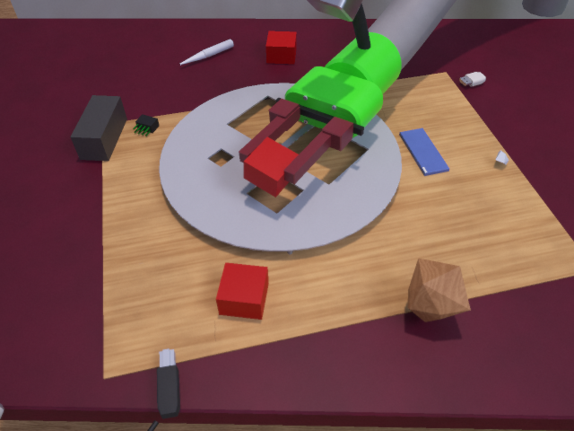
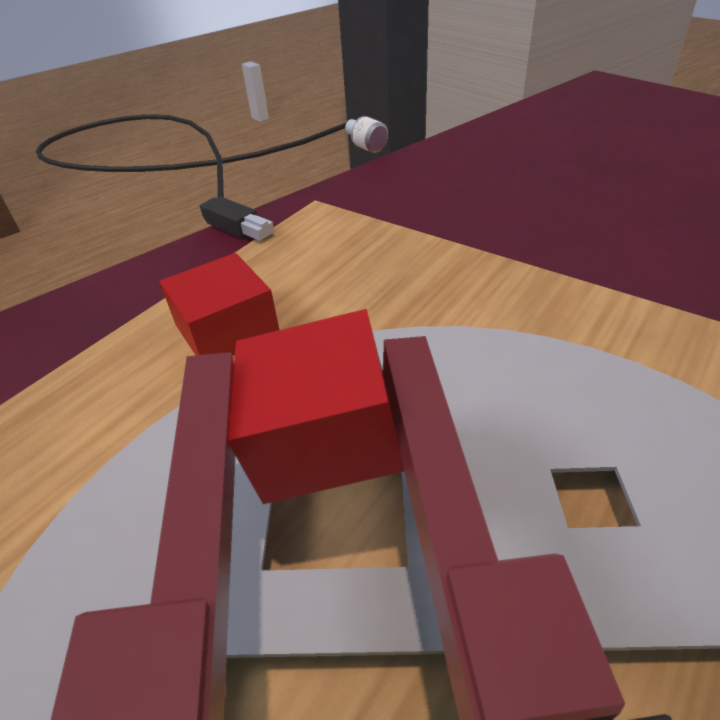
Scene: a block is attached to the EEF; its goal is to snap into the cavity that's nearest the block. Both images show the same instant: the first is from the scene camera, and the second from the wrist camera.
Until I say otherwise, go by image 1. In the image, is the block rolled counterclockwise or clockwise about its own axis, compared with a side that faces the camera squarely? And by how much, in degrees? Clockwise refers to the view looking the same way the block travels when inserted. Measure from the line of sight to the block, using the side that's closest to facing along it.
31° clockwise
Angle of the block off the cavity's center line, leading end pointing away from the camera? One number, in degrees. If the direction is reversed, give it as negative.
+8
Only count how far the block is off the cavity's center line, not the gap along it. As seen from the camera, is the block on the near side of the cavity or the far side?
near
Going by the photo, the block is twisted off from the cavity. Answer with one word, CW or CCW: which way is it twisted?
CCW
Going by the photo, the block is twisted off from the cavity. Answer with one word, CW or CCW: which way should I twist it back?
CW
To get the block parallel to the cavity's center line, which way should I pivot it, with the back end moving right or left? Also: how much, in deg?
5° left
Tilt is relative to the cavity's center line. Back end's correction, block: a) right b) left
b
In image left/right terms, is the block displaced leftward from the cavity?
Yes
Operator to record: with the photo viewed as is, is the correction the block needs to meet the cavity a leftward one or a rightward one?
Rightward
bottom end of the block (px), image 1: (270, 175)
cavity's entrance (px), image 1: (275, 191)
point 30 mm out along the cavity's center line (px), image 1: (274, 170)
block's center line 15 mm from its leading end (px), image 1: (271, 165)
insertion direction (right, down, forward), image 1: [0.01, 0.65, 0.76]
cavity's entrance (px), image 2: (336, 504)
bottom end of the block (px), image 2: (328, 433)
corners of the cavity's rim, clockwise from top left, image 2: (277, 452), (400, 447), (408, 566), (260, 570)
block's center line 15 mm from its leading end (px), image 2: (314, 397)
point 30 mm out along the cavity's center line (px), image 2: (326, 443)
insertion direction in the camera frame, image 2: [0.06, 0.73, 0.68]
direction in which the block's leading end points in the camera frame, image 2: [0.21, 0.74, 0.64]
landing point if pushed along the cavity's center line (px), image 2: (337, 489)
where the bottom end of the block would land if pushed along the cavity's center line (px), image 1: (271, 194)
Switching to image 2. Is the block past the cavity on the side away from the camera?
Yes
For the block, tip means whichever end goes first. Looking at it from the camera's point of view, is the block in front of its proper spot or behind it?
behind
